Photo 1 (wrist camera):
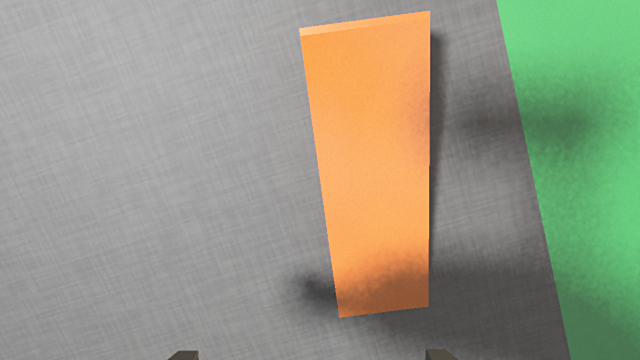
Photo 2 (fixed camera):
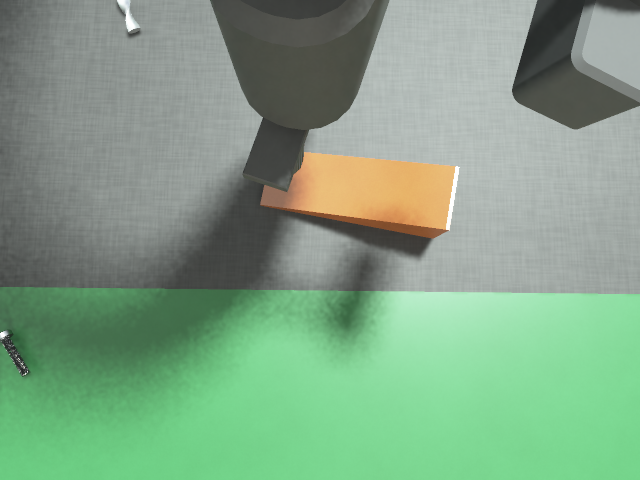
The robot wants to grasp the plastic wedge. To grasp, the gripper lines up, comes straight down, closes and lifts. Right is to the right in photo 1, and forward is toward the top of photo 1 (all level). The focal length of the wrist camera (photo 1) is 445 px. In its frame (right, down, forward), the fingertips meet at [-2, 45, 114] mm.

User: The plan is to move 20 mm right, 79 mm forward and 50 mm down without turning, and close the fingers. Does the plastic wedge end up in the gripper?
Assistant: Yes
